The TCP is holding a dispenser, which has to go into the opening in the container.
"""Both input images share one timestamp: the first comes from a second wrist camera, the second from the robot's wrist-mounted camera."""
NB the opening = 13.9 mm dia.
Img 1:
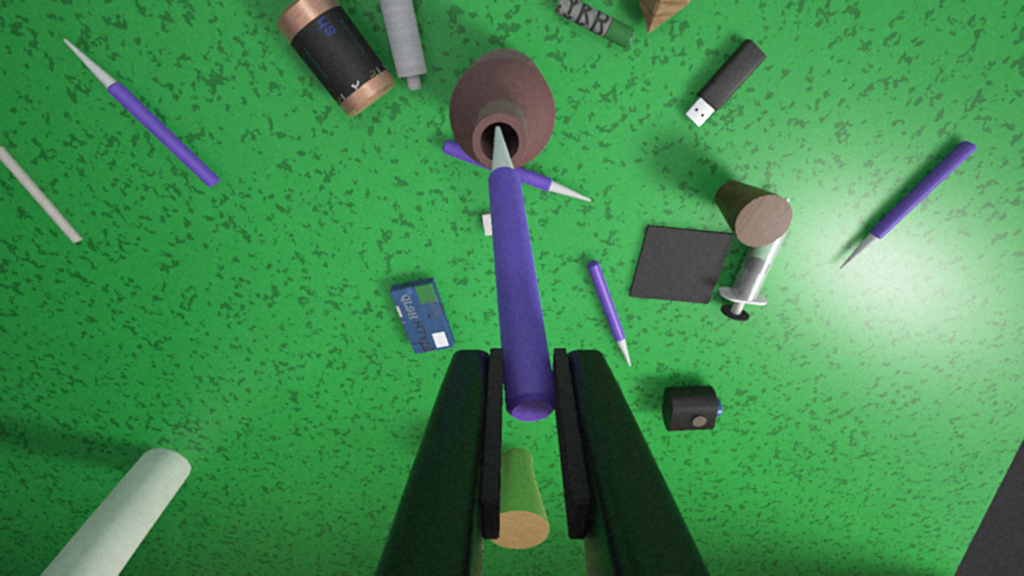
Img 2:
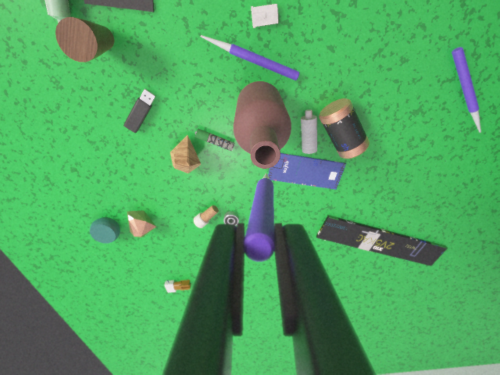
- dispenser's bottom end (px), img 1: [497, 128]
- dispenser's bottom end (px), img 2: [266, 174]
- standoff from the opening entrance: 13.2 mm
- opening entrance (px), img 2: [265, 155]
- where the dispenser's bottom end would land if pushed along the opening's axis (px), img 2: [265, 165]
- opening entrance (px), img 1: [499, 142]
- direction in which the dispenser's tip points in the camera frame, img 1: [-0.08, -0.72, 0.69]

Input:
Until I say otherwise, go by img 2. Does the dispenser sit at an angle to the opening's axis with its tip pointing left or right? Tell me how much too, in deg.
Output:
right, 2 deg

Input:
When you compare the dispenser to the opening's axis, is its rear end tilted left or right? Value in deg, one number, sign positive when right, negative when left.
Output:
-2

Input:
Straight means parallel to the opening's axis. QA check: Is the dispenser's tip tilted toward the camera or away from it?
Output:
The tip is tilted 17° away from the camera.

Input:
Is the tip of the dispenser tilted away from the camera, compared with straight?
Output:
Yes
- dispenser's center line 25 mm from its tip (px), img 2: [265, 183]
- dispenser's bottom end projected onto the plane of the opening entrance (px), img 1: [498, 120]

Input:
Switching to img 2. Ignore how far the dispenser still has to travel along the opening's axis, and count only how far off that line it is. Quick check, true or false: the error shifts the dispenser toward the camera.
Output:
False
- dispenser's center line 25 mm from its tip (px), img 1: [502, 170]
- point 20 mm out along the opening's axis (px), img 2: [267, 169]
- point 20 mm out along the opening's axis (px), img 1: [498, 156]
